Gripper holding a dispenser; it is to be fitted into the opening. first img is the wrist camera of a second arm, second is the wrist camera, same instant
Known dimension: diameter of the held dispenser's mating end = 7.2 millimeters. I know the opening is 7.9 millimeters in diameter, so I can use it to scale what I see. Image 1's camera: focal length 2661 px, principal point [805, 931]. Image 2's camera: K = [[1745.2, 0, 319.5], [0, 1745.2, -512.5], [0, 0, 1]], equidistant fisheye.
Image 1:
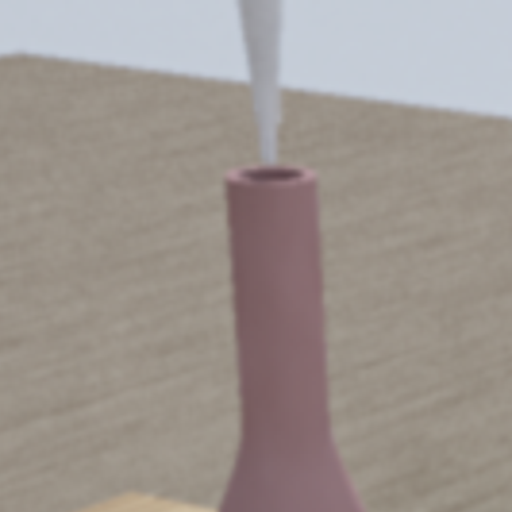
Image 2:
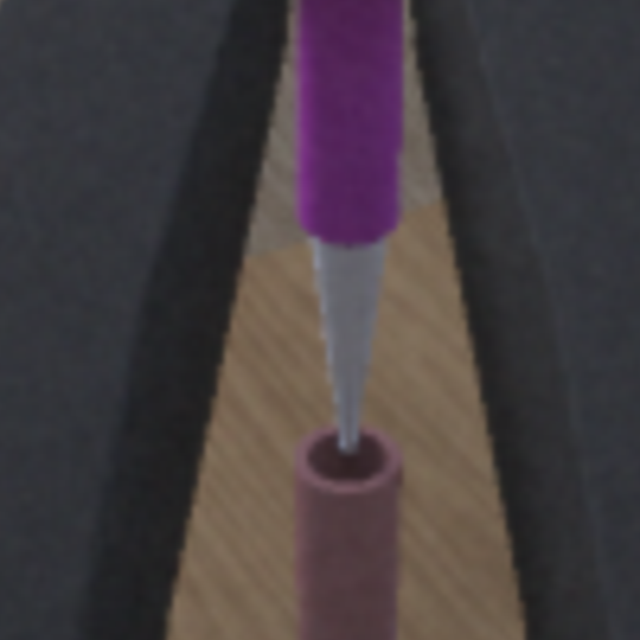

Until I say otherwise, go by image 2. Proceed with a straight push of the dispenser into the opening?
Yes. It's lined up and straight, so push it straight in.
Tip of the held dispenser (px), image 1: [269, 163]
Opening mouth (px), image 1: [271, 174]
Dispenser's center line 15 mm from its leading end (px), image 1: [261, 26]
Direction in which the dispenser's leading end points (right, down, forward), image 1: [-0.03, 0.89, 0.45]
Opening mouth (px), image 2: [348, 457]
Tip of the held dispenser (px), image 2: [348, 448]
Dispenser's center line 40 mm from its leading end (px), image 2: [350, 108]
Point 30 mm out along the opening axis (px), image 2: [349, 213]
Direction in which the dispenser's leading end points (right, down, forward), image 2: [0.00, 0.98, 0.18]
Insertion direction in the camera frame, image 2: [0.00, 0.98, 0.18]
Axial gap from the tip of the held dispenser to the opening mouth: 1.3 mm
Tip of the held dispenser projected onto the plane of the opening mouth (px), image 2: [348, 457]
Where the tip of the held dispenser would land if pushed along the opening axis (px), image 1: [270, 174]
